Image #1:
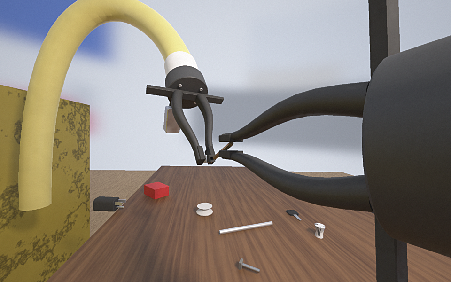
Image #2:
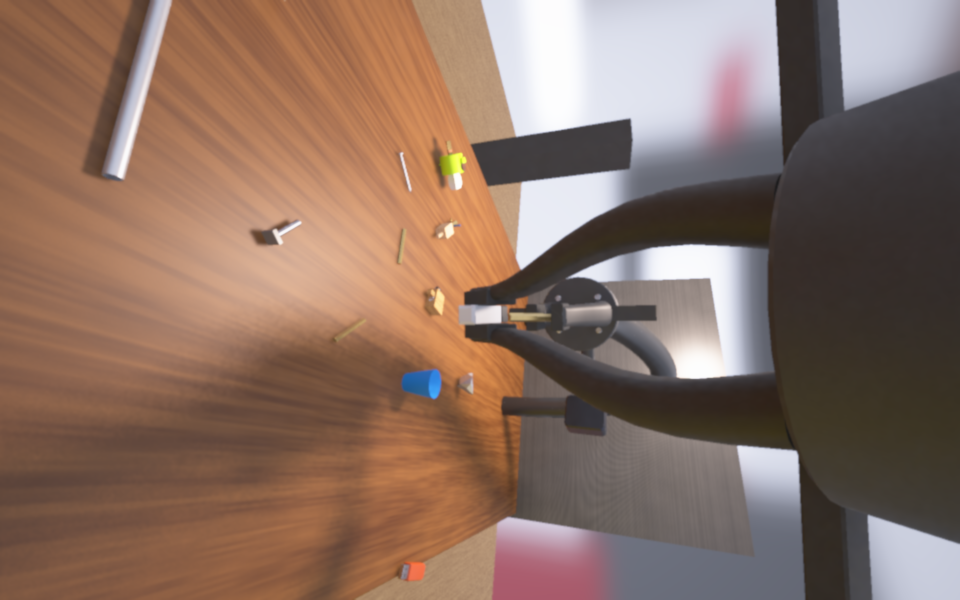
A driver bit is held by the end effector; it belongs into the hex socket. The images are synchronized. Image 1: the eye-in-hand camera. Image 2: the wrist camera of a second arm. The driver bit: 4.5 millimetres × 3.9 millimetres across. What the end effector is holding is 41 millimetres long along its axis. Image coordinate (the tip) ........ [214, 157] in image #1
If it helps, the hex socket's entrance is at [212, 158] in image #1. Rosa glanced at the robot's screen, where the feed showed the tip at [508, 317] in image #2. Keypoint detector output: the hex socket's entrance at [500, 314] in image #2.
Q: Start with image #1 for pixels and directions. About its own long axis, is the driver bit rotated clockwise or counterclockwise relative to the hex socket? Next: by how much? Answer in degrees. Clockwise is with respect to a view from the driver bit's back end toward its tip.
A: Can't tell exactly from this view: somewhere between 30.0° clockwise and 1.0° clockwise. A closer look or another angle would help.
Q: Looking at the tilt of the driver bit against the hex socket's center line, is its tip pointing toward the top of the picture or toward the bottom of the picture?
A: Down
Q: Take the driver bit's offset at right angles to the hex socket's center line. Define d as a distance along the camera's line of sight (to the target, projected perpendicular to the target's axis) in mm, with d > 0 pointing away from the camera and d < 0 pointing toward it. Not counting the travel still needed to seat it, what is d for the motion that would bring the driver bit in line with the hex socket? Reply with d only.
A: 1.5
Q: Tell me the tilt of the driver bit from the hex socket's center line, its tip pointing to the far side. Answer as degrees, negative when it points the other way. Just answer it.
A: 0.2
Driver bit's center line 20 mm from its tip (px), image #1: [222, 151]
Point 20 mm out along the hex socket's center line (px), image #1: [220, 157]
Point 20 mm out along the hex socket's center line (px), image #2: [516, 314]
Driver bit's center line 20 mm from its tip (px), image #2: [532, 317]
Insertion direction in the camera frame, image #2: [-0.50, -0.03, -0.86]
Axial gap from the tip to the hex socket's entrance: 9.0 mm
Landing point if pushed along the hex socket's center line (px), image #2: [500, 317]
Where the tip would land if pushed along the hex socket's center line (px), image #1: [211, 158]
